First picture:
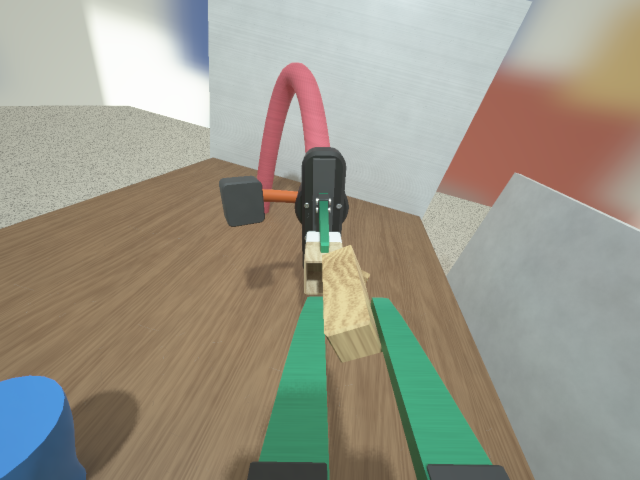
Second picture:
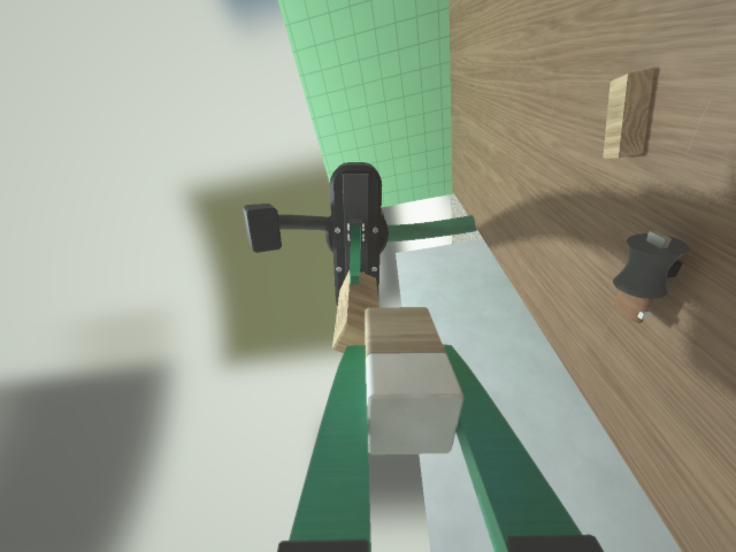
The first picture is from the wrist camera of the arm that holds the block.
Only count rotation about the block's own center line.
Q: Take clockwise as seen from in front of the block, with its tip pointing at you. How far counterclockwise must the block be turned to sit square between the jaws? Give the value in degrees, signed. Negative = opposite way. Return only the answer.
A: 24

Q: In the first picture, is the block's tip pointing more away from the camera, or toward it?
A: Away

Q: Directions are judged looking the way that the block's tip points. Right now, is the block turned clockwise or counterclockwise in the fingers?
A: Counterclockwise

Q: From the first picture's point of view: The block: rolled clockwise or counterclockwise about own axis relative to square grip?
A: Counterclockwise
